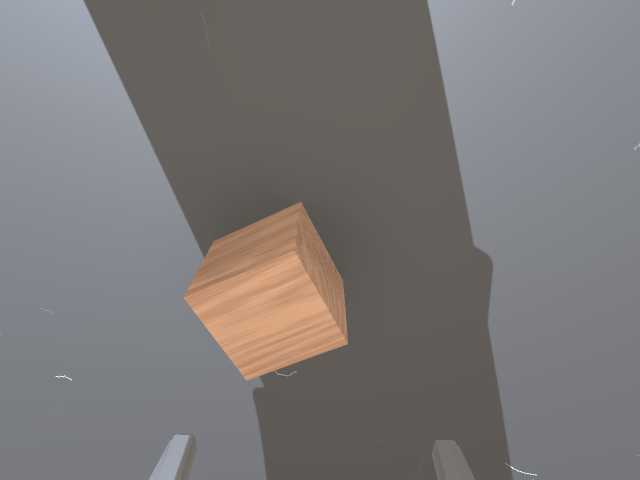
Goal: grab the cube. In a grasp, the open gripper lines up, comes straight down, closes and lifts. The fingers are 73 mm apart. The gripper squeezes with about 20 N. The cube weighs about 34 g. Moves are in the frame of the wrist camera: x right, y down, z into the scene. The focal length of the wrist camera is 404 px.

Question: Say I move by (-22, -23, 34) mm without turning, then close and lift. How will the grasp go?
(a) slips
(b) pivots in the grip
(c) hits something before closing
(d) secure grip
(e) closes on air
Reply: a

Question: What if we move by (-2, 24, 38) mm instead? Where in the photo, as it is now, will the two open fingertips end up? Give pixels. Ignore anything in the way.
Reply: (221, 454) and (402, 458)

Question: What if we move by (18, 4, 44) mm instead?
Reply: (271, 400) and (445, 403)
